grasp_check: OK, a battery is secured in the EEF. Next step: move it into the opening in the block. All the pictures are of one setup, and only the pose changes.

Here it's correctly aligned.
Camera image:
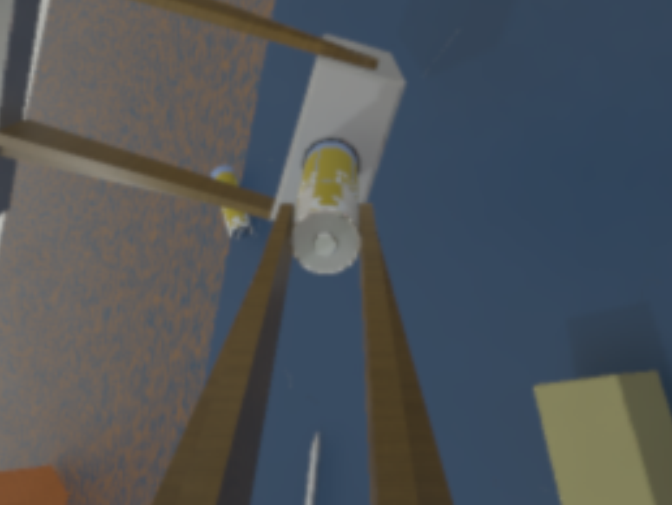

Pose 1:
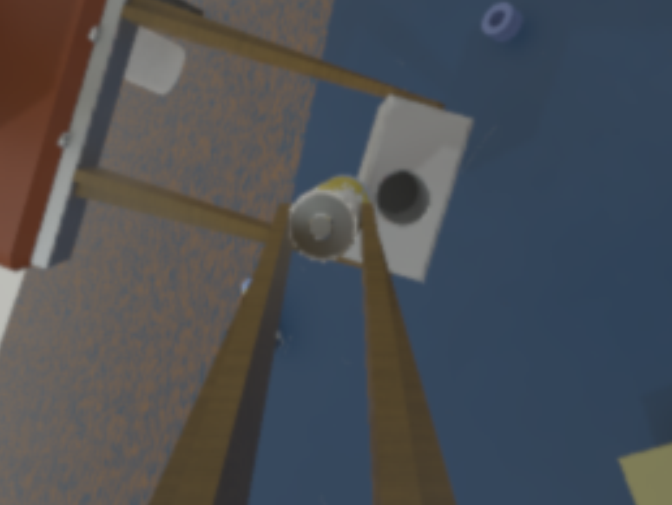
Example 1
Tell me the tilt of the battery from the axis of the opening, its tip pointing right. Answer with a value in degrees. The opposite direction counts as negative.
5

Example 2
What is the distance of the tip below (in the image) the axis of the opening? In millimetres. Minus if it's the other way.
0.2

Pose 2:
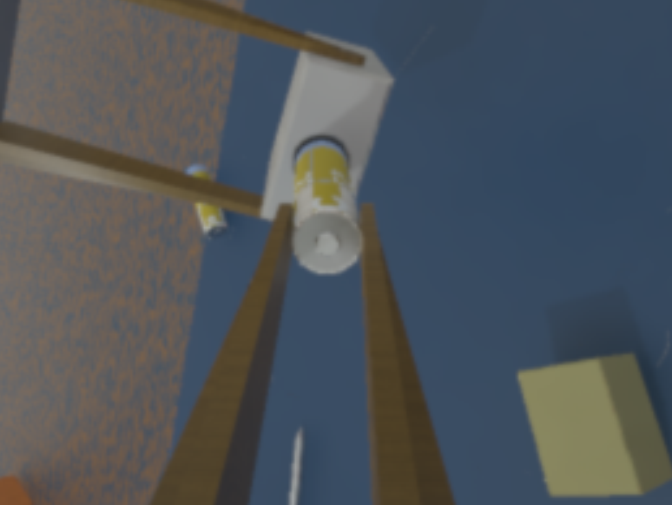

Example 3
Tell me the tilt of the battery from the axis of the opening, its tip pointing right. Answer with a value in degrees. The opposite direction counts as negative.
0

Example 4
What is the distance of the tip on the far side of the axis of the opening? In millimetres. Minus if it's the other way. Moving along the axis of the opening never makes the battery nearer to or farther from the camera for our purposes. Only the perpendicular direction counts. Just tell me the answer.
0.4

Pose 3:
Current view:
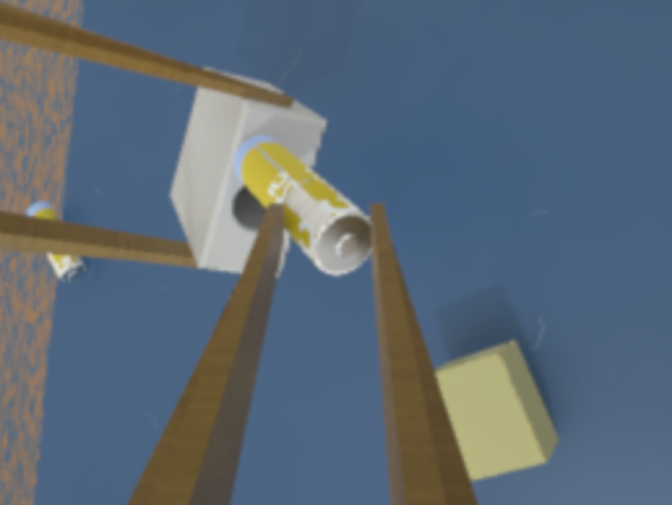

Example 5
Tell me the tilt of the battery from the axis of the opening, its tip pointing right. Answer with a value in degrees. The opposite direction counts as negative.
-6

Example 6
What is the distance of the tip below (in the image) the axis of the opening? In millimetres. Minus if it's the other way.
-13.9

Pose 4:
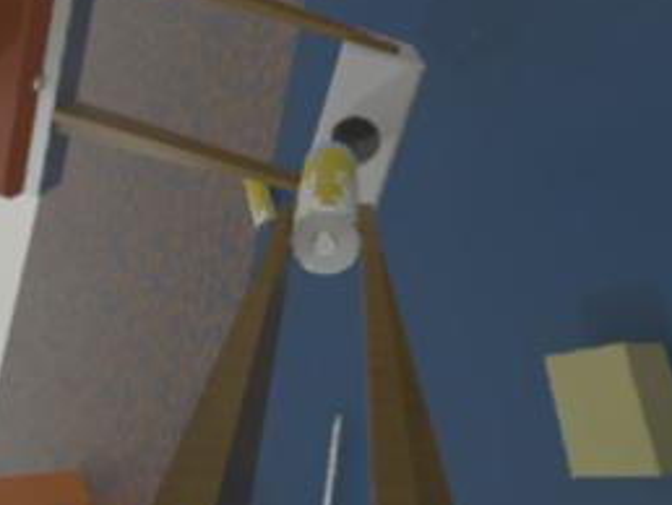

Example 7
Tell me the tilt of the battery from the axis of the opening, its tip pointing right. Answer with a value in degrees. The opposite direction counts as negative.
-2

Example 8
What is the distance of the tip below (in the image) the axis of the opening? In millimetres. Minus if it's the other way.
2.4

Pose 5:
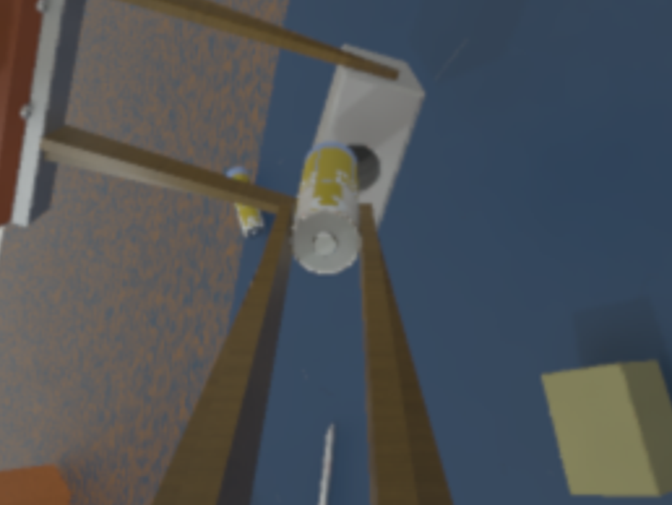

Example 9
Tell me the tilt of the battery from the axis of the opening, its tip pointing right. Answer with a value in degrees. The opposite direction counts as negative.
0

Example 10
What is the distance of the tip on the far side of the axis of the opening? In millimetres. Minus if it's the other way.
-5.3

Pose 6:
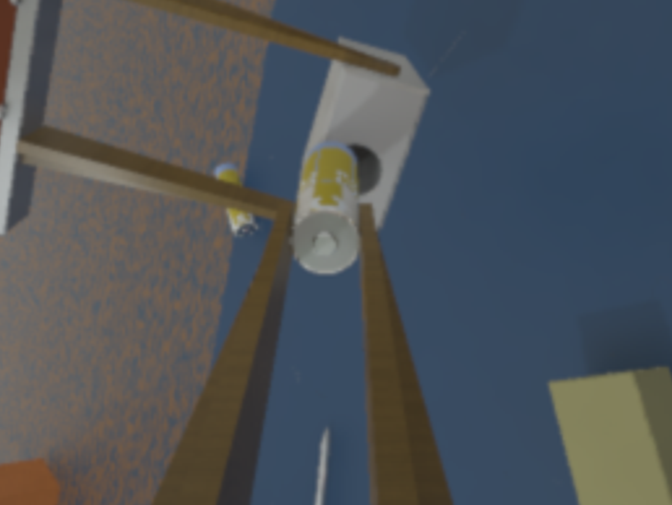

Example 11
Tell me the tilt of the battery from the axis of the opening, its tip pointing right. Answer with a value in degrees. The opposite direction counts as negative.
1

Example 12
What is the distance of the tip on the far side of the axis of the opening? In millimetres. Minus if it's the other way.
-2.9

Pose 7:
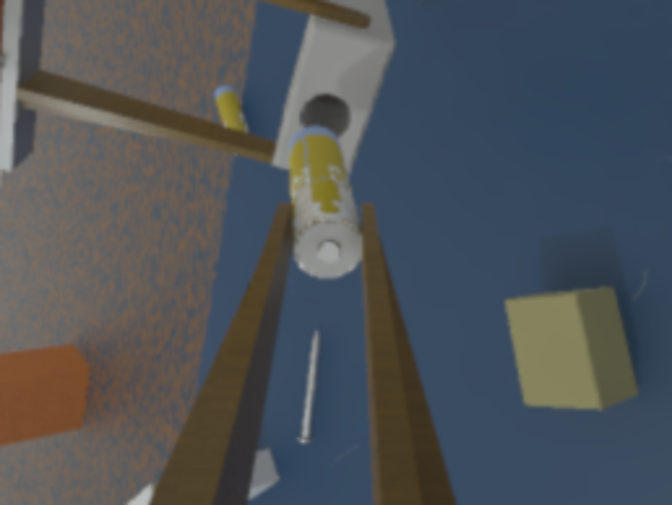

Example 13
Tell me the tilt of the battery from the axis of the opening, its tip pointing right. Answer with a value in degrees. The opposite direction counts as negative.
-6

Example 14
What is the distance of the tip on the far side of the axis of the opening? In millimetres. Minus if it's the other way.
0.5
